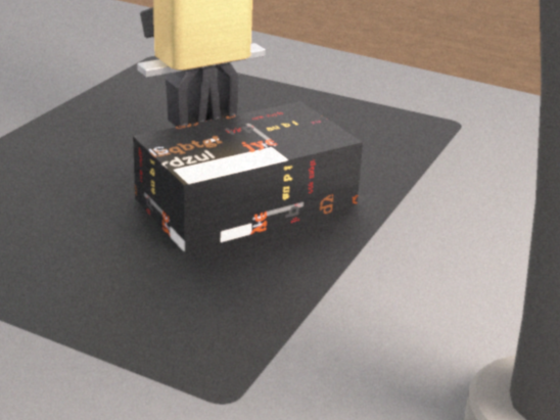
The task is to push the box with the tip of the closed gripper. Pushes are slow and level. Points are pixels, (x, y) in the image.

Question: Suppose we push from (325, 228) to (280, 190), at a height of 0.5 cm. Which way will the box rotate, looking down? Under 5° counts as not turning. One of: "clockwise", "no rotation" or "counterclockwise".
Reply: counterclockwise
